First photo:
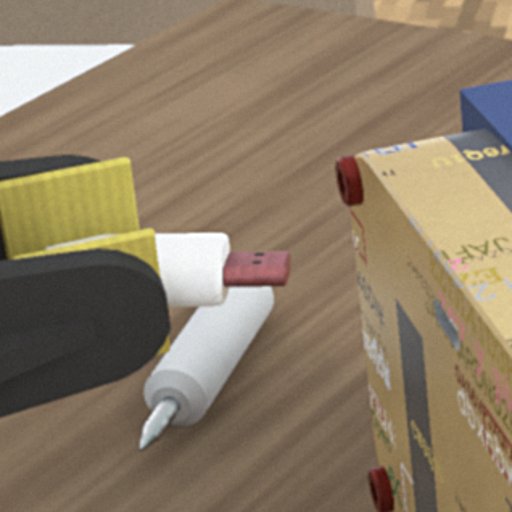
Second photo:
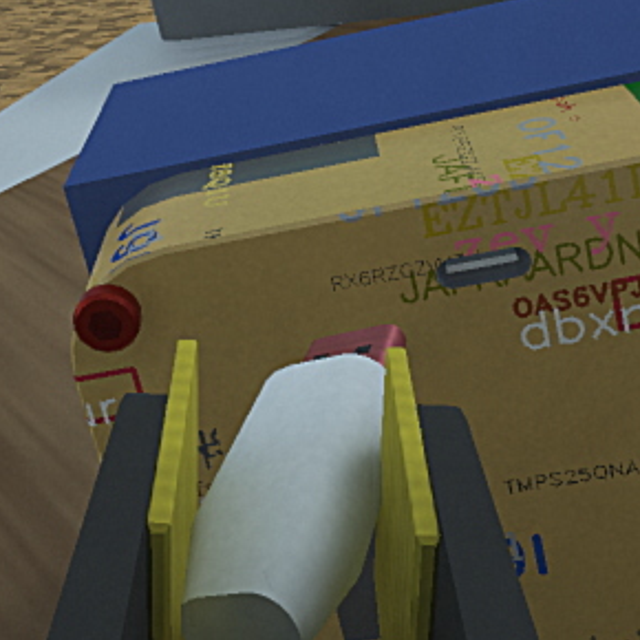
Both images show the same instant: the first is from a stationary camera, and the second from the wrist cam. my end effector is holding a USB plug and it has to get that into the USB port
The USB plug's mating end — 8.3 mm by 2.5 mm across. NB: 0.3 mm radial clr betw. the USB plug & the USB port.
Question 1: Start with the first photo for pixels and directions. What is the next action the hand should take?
Swing the USB plug's rear end 12° toward the bottom of the picture and 14° toward the viewer, pivoting on its leading end. Turn it 12° clockwise, as seen from its rear end. Shift the USB plug 9.7 mm toward the bottom of the picture and 8.3 mm toward the viewer. Then slide it straight in.

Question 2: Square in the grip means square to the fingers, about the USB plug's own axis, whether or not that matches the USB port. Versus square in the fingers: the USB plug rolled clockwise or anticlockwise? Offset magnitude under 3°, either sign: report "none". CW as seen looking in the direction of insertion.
anticlockwise
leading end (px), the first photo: [288, 268]
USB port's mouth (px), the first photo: [446, 324]
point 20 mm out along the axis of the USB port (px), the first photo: [269, 364]
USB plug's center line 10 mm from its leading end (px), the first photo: [198, 269]
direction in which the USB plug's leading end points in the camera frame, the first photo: [1.00, -0.01, 0.05]
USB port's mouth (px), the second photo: [483, 267]
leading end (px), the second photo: [358, 343]
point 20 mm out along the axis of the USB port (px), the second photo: [536, 415]
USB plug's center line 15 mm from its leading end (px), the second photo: [302, 477]
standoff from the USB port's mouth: 14.4 mm
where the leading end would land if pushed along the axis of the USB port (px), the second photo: [347, 248]
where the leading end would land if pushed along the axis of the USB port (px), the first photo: [411, 243]
